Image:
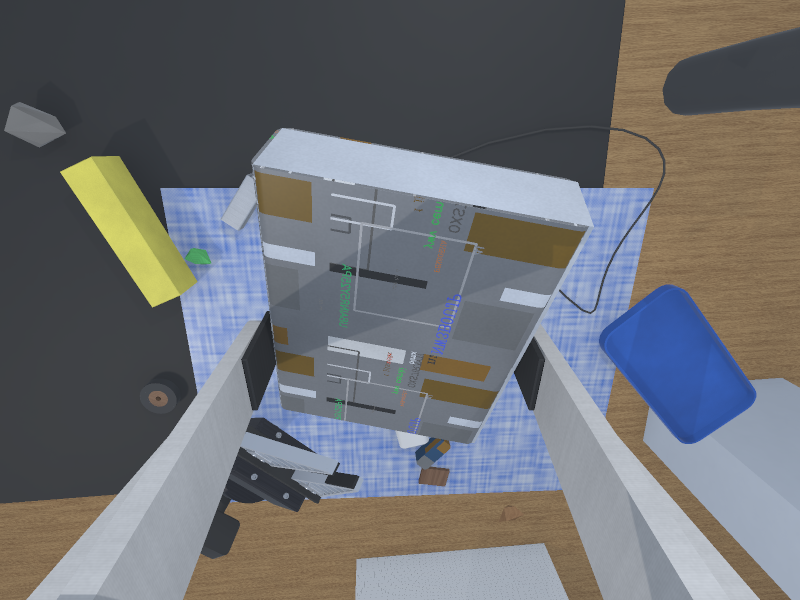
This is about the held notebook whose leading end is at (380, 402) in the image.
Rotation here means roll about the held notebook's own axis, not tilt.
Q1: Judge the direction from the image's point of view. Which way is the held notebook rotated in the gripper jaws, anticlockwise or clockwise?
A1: Clockwise

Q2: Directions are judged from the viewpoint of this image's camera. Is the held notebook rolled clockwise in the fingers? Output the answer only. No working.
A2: Yes

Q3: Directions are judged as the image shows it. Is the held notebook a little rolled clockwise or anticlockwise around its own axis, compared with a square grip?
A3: Clockwise
